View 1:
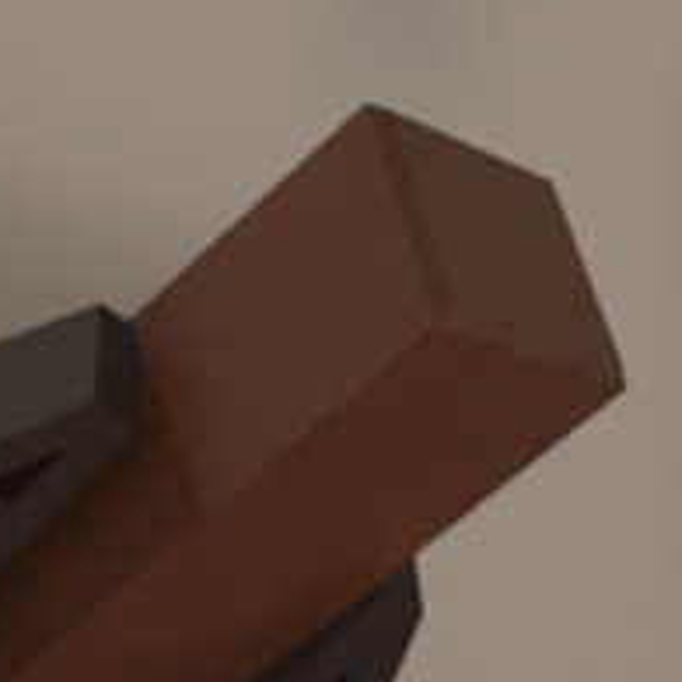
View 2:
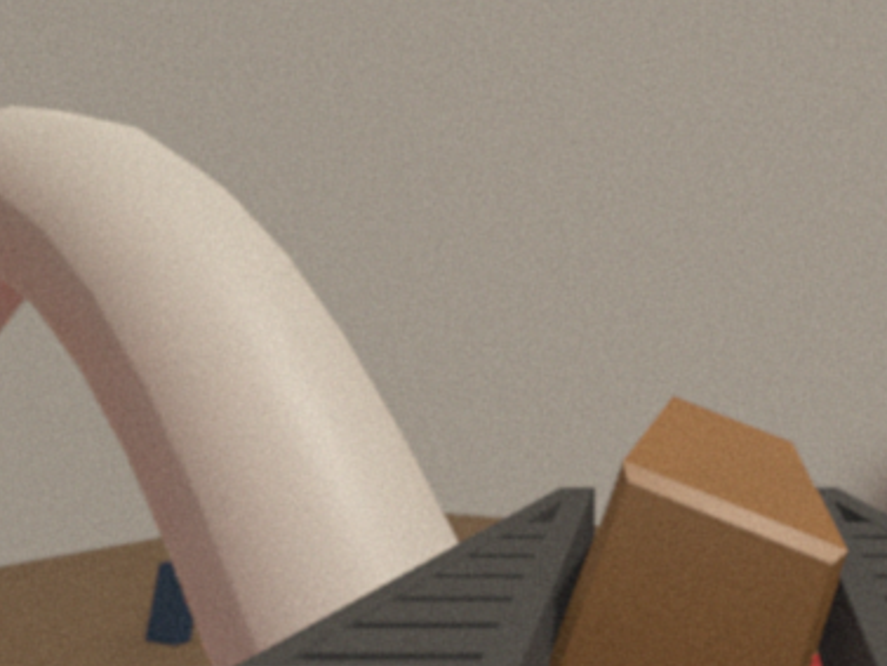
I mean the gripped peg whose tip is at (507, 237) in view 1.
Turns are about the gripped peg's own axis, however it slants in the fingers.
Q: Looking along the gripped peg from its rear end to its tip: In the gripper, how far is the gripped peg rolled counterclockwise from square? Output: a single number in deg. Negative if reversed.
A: -20
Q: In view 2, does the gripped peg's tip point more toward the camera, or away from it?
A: away
